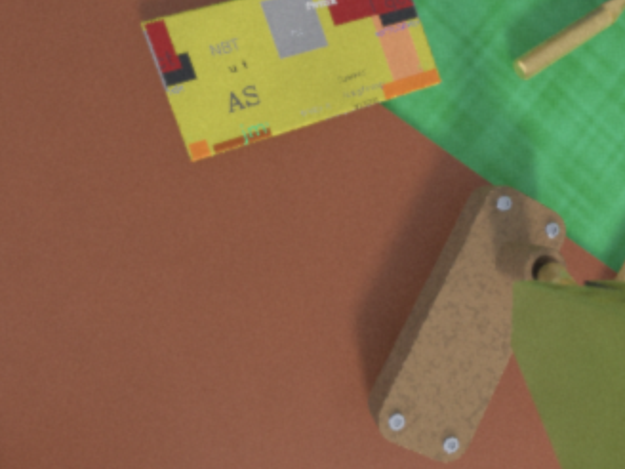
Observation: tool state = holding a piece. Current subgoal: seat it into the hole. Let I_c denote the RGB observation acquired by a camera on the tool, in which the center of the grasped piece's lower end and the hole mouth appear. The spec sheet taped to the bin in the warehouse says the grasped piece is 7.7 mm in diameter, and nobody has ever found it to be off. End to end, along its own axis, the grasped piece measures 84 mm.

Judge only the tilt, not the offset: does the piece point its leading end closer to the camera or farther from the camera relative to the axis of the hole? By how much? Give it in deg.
Farther, 20 deg
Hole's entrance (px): (546, 270)
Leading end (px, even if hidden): (552, 277)
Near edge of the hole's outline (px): (531, 266)
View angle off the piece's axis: 7 deg
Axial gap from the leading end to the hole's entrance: 4.3 mm
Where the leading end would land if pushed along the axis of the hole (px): (545, 275)
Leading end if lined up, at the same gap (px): (552, 272)
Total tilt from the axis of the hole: 21 deg
